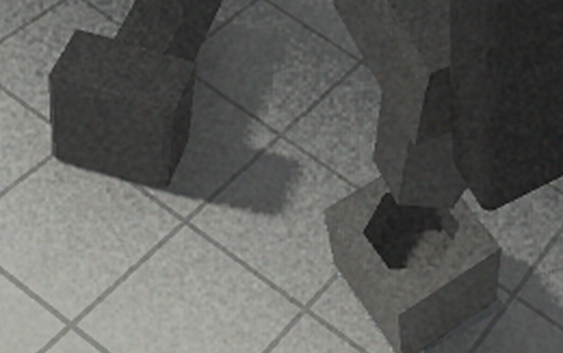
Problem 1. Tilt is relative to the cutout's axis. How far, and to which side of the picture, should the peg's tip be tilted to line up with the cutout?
7° to the right
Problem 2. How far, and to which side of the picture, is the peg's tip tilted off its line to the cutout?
7° to the left
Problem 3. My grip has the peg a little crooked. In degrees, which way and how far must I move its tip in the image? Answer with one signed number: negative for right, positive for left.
-7°
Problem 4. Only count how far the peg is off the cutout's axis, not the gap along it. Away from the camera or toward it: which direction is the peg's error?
Toward the camera.
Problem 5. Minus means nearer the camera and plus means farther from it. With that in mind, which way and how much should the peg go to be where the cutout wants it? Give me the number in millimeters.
+1.5 mm
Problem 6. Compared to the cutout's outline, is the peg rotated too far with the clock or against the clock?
with
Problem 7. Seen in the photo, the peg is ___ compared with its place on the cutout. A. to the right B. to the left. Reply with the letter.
A
